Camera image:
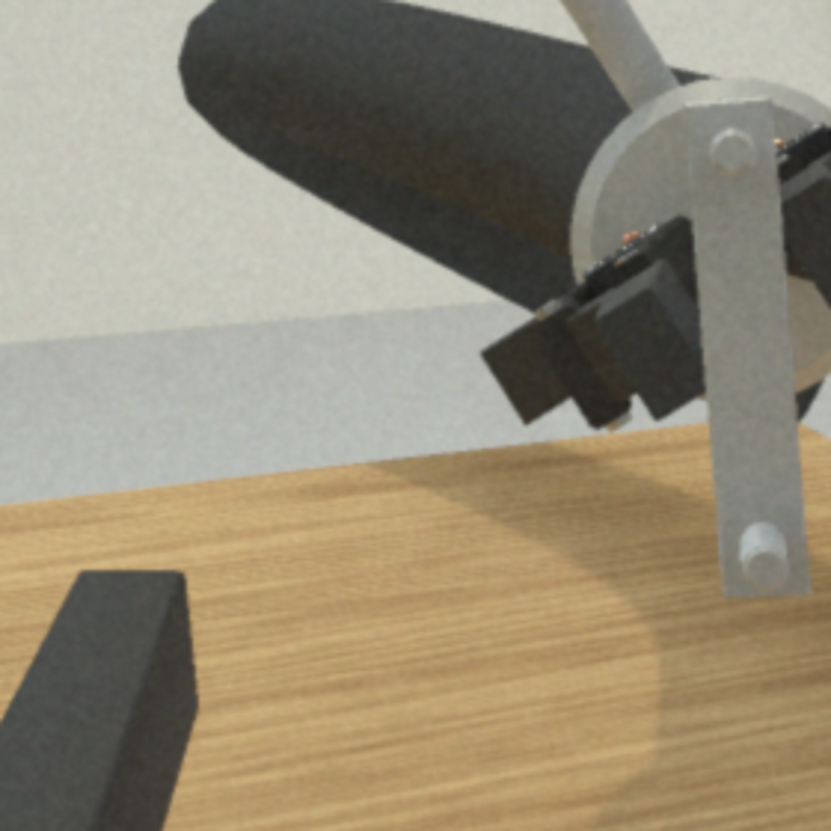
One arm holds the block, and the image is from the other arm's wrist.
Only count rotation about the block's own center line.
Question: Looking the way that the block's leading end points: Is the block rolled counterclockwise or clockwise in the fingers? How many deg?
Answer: Counterclockwise, 28°

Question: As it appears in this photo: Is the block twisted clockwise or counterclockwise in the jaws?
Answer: Clockwise
